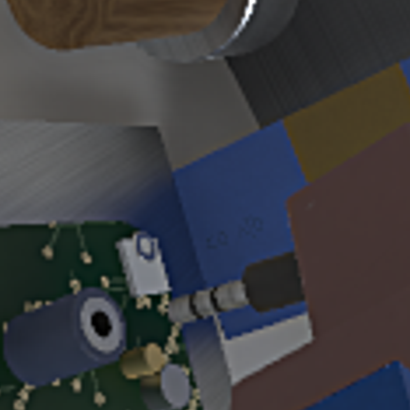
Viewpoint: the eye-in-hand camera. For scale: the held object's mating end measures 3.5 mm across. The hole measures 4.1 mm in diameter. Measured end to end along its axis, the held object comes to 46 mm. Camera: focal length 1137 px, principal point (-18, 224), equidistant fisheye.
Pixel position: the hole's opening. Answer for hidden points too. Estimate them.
(101, 324)
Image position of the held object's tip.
(172, 313)
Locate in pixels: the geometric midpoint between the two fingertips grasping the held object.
(390, 208)
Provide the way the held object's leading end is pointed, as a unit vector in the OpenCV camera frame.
[-0.68, 0.27, 0.68]
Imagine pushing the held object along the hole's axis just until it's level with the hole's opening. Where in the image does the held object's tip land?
(110, 335)
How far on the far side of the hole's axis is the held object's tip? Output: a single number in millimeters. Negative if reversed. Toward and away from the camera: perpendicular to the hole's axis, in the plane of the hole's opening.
+1.1
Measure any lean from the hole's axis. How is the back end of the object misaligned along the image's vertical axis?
Tilted down
